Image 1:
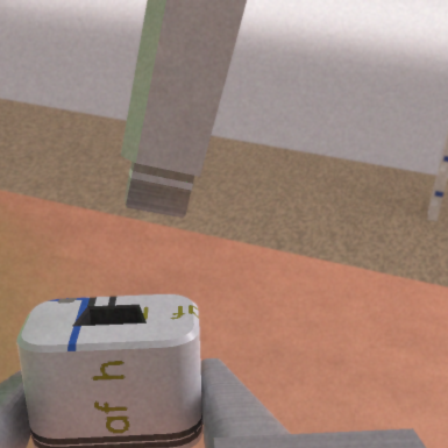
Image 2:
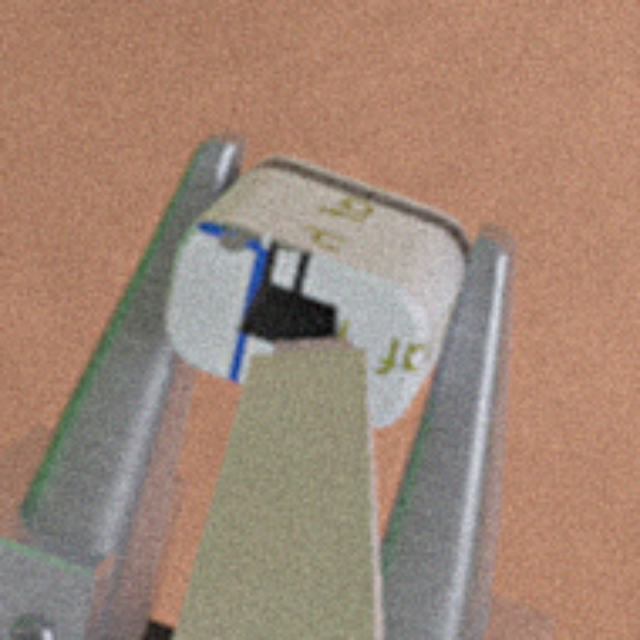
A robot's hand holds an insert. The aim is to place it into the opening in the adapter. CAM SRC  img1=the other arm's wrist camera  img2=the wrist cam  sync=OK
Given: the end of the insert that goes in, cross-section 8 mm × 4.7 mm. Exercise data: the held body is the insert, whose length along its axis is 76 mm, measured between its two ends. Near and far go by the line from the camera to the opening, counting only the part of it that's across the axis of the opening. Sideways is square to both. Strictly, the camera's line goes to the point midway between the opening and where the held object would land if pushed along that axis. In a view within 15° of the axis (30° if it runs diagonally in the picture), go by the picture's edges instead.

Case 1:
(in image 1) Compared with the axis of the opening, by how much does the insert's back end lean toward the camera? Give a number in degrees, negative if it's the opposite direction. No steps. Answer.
-8
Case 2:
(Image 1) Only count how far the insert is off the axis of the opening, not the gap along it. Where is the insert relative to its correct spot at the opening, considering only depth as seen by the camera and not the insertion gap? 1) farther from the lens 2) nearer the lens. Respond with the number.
1
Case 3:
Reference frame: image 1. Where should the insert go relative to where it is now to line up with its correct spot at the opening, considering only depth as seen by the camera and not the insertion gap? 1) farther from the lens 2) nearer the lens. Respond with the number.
2
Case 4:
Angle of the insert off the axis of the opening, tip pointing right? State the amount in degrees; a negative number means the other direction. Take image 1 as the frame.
-16
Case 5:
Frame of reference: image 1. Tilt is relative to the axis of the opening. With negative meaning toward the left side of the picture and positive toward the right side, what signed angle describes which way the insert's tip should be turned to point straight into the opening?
+16°
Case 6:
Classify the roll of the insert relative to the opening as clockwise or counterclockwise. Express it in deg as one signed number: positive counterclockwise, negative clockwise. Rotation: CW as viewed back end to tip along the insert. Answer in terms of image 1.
19
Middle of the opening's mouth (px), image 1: [111, 314]
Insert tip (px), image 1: [150, 209]
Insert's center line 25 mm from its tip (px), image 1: [194, 6]
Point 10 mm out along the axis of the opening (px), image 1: [104, 241]
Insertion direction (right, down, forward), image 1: [0.03, 0.92, 0.39]
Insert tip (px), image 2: [315, 367]
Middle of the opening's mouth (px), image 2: [293, 321]
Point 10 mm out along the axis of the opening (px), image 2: [250, 374]
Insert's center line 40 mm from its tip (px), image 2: [291, 621]
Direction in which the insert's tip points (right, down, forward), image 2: [-0.06, -0.43, 0.90]
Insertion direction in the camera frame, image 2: [0.24, -0.49, 0.84]
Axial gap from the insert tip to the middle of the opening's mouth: 12.6 mm
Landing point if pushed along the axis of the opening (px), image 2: [365, 299]
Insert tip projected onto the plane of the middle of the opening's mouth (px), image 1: [155, 299]
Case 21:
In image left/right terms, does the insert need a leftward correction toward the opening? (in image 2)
Yes
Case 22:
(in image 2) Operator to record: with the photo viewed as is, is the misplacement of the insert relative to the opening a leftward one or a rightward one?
Rightward
